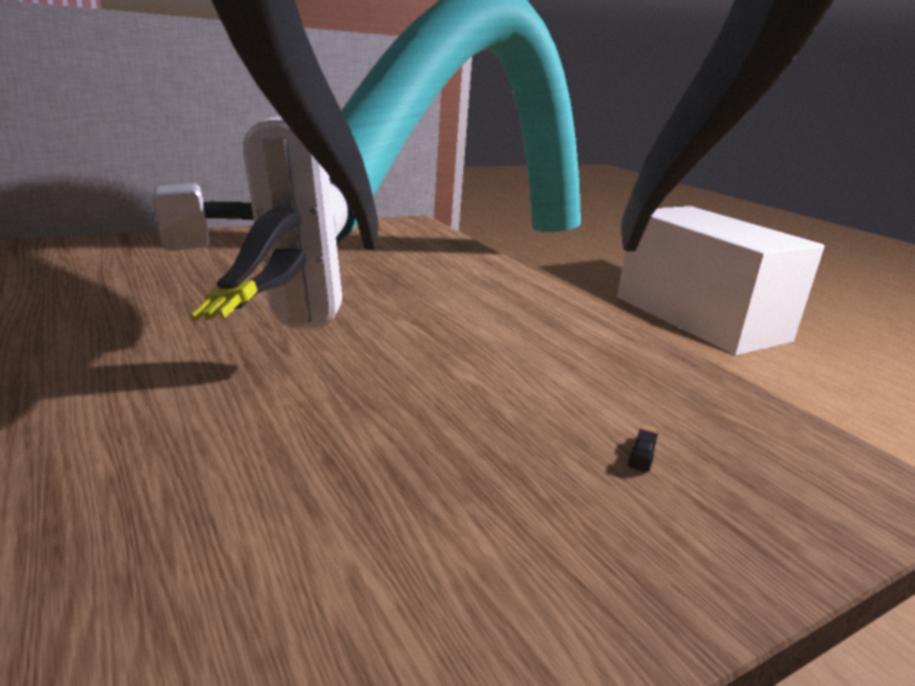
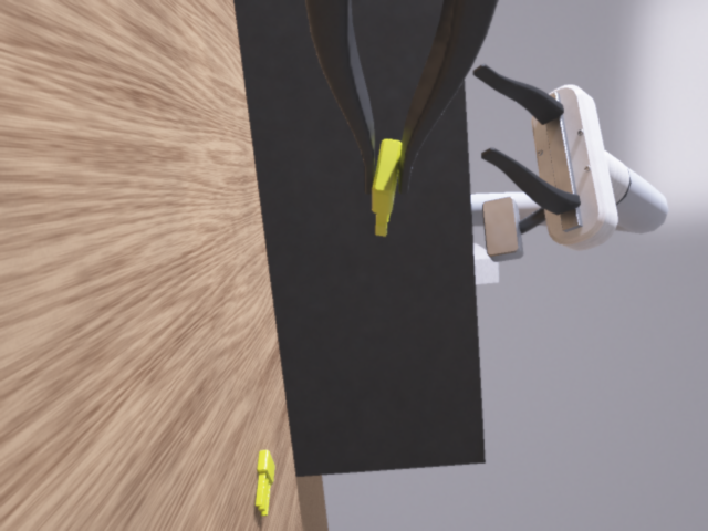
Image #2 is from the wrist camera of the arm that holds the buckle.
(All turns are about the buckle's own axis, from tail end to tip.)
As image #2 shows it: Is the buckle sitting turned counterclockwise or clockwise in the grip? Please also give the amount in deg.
Clockwise, 9°
